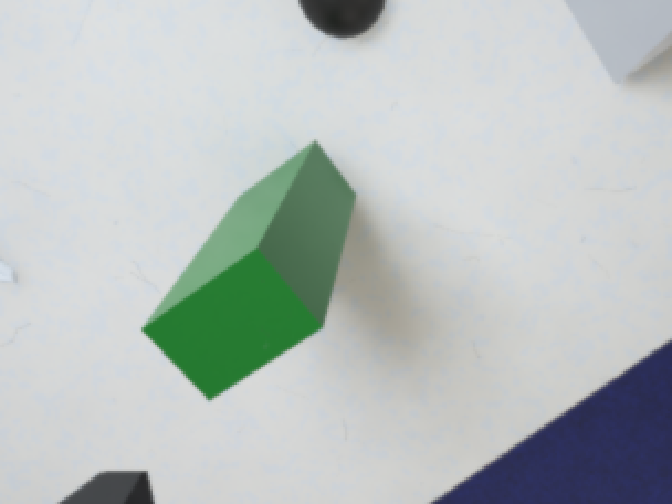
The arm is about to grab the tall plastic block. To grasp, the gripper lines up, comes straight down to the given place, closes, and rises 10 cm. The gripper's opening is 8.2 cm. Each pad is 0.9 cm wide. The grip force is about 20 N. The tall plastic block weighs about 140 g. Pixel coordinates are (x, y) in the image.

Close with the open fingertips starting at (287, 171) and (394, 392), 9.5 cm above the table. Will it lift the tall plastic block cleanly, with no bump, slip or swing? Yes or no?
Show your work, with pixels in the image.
Way in: clear.
The fingers overlap it by 3.5 cm from their tips.
They only catch its edge, so the first finger pushes it aside.
Answer: No
